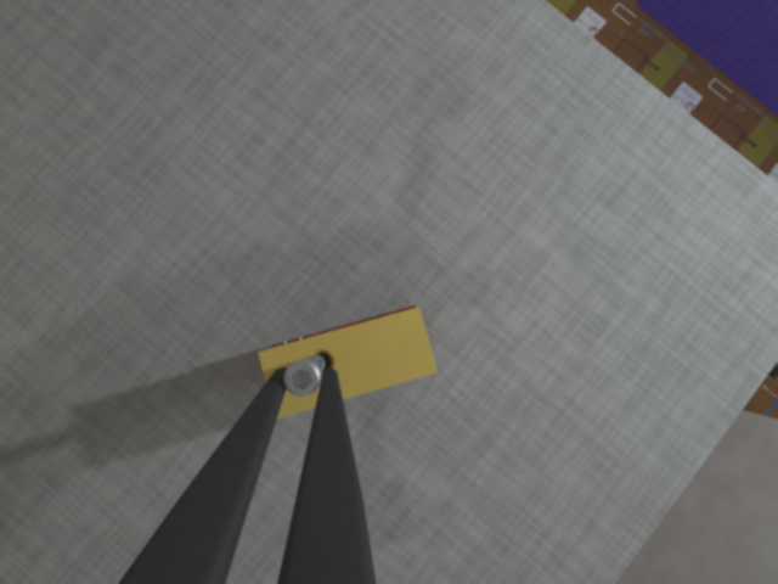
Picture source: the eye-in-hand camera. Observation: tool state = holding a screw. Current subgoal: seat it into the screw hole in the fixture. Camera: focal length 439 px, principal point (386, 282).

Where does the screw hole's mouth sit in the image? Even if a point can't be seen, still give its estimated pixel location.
(320, 363)

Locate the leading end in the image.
(316, 363)

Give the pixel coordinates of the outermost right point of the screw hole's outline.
(331, 362)

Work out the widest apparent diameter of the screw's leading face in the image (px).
17

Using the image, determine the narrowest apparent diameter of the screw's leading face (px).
17

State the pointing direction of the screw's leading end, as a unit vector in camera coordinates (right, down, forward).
[-0.06, 0.07, 1.00]

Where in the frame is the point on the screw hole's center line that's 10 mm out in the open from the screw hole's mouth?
(318, 365)

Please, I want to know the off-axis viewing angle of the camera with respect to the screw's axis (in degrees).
8

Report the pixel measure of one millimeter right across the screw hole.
2.2

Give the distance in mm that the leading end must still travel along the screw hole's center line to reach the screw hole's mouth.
Can't tell exactly from nearly end-on: probably 0 to 14 mm. A look from the side would settle it.

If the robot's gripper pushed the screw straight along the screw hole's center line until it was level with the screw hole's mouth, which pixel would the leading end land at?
(316, 363)

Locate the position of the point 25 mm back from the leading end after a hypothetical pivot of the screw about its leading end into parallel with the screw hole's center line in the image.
(308, 369)

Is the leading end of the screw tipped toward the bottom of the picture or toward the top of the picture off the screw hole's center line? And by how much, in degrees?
0°

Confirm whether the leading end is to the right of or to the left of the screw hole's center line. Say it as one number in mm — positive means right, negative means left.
-2.0

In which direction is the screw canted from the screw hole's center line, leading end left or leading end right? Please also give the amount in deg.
2° left

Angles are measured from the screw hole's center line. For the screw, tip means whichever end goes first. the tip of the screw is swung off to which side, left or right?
left
